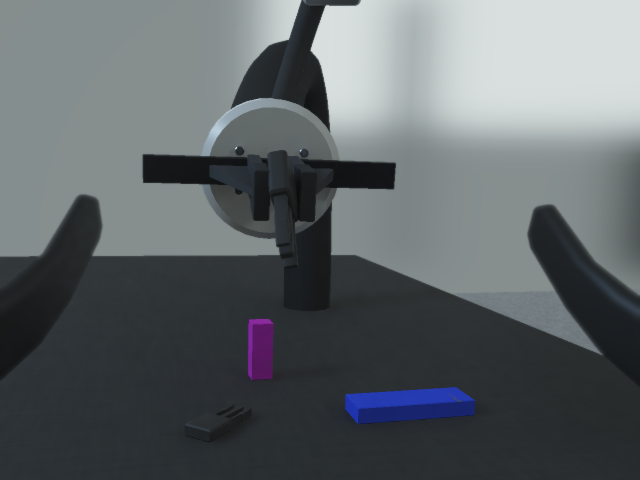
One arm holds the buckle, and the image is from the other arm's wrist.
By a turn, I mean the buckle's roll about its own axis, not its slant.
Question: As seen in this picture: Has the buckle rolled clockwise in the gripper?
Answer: no
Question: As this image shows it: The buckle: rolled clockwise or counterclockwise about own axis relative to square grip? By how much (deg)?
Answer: counterclockwise, 17°
